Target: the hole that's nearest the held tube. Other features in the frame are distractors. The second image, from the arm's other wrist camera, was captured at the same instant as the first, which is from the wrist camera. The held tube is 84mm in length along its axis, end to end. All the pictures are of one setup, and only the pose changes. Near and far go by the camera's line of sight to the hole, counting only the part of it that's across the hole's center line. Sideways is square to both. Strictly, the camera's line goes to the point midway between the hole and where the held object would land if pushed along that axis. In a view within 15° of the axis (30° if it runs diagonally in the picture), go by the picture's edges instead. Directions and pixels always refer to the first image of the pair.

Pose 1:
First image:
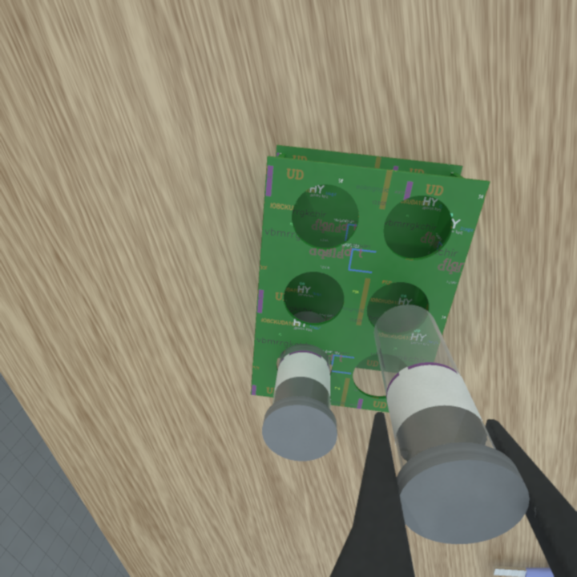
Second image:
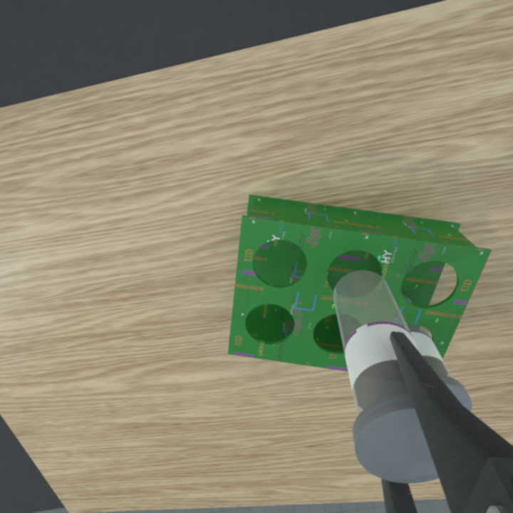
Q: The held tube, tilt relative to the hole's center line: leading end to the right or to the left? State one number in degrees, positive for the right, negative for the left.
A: 0.0
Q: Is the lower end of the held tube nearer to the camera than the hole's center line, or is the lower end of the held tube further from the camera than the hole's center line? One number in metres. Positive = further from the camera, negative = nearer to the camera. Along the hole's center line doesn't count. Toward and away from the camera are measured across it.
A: 0.0000
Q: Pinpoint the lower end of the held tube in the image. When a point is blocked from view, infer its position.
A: (404, 330)
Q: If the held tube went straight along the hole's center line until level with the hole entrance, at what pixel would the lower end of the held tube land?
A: (397, 309)

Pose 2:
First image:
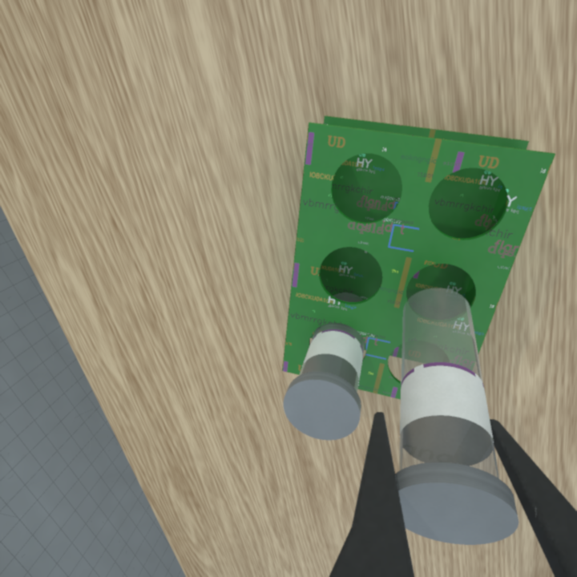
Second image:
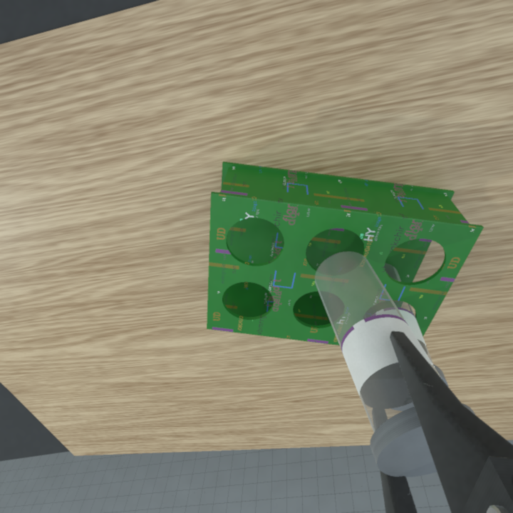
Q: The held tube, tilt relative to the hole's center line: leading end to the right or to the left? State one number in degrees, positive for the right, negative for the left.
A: +2.2
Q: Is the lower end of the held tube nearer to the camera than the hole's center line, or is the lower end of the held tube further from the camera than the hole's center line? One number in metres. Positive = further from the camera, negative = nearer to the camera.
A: +0.0014
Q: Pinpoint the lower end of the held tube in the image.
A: (435, 311)
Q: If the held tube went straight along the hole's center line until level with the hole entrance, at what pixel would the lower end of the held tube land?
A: (434, 297)

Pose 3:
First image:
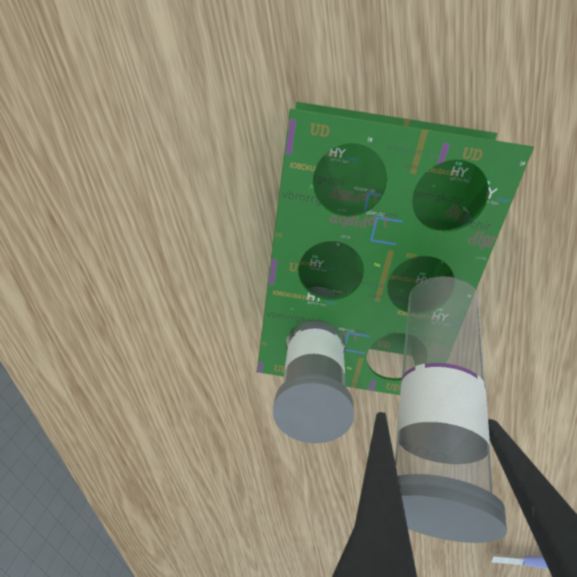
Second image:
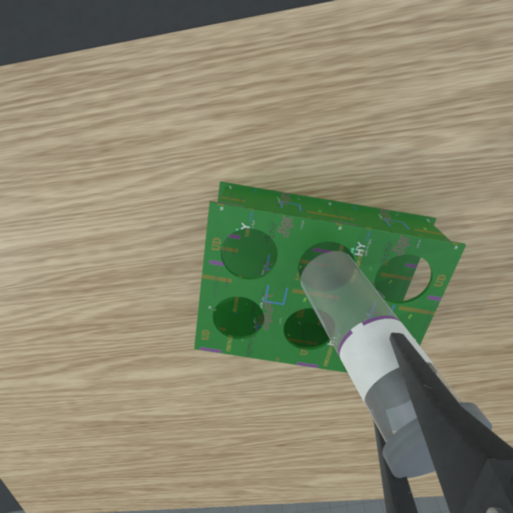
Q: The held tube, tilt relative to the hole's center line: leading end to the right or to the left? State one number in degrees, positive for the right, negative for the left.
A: +18.2
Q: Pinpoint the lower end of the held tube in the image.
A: (443, 298)
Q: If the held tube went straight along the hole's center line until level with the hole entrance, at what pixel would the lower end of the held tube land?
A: (434, 281)

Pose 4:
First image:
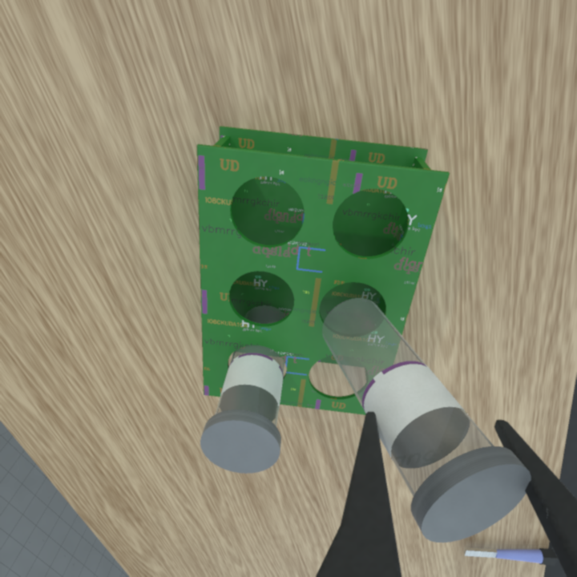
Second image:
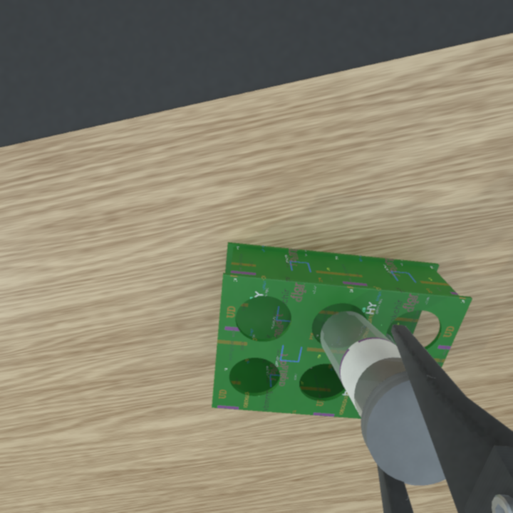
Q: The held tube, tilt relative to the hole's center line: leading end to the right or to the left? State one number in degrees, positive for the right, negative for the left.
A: -19.8
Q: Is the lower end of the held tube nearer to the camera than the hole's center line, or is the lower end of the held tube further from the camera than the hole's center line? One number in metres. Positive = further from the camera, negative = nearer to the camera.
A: +0.0018
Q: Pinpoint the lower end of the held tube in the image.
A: (350, 323)
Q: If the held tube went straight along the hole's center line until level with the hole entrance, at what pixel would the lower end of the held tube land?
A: (349, 314)
